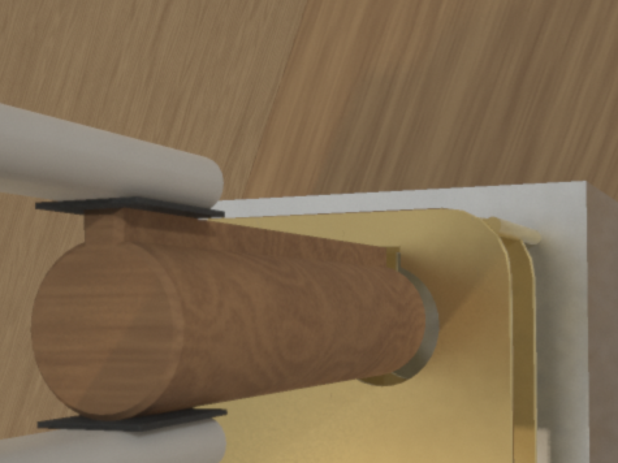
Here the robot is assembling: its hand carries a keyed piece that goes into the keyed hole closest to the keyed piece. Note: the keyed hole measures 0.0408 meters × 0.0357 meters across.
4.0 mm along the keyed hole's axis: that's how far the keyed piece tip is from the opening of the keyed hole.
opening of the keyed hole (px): [381, 325]
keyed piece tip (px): [375, 320]
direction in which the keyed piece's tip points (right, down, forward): [0.32, 0.00, 0.95]
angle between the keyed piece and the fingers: 0°
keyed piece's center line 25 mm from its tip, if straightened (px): [338, 321]
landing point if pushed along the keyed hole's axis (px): [381, 320]
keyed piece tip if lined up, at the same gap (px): [375, 325]

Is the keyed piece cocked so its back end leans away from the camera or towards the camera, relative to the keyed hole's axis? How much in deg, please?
0°
